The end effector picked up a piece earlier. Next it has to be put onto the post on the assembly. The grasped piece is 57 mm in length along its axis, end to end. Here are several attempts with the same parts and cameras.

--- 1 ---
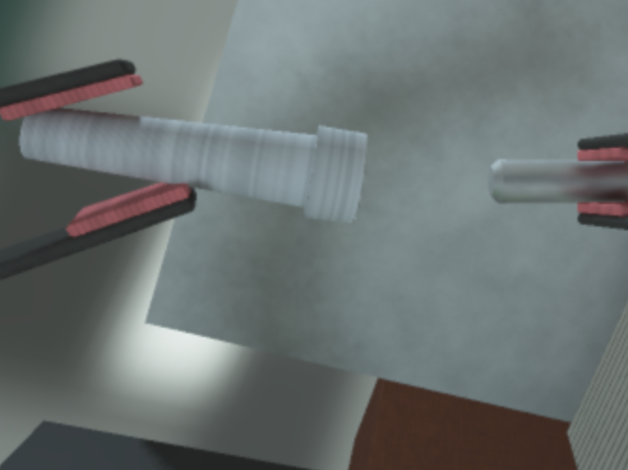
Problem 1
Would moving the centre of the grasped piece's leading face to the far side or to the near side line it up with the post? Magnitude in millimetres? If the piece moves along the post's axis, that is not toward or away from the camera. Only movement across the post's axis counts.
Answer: 2.7 mm to the near side
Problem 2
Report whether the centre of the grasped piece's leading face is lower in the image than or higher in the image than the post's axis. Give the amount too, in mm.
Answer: 0.8 mm higher
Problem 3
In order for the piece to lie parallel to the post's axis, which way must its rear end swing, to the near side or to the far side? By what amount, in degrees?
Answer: 6 deg to the far side
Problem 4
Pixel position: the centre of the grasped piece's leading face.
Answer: [359, 178]

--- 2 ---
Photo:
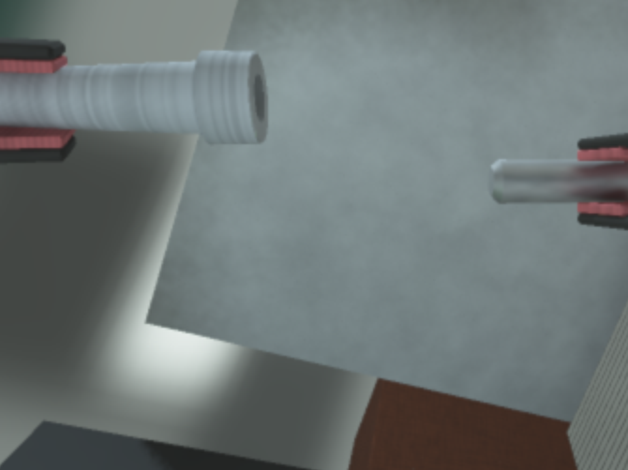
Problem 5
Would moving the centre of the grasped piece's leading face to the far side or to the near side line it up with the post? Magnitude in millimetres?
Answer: 9.3 mm to the near side
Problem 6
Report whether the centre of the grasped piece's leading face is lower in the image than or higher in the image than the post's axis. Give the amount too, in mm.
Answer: 17.8 mm higher
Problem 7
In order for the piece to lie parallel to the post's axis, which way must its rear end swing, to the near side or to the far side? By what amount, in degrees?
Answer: 2 deg to the near side
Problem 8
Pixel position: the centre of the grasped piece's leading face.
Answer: [259, 98]
